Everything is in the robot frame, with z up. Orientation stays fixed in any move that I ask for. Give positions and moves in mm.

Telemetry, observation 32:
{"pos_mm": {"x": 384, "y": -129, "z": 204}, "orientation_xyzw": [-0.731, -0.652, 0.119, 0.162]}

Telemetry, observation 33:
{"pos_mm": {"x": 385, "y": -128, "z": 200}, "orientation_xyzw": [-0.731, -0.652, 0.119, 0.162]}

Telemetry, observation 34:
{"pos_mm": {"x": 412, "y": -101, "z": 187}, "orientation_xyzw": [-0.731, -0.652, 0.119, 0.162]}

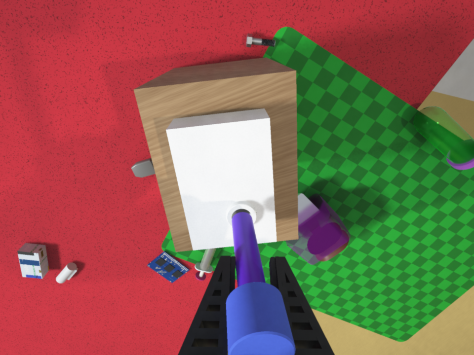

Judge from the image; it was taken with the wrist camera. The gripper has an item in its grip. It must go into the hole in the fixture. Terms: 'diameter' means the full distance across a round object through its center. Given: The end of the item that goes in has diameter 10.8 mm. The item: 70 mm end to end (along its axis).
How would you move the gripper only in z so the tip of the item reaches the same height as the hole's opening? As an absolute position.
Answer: {"x": 412, "y": -101, "z": 179}
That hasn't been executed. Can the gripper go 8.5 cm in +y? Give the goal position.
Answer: {"x": 412, "y": -16, "z": 187}
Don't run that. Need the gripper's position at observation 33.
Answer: {"x": 385, "y": -128, "z": 200}
